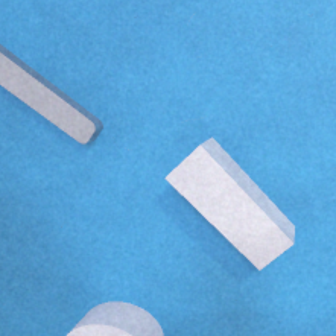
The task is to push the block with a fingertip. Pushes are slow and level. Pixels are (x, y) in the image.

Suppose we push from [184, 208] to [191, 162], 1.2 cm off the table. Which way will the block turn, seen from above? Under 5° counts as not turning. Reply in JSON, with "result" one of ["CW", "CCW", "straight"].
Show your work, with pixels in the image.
In the image, it goes mostly up.
The center of mass is at [236, 204].
The push's line passes left of the center of mass.
Pushing up, left of the center of mass, turns it clockwise.
Answer: {"result": "CW"}
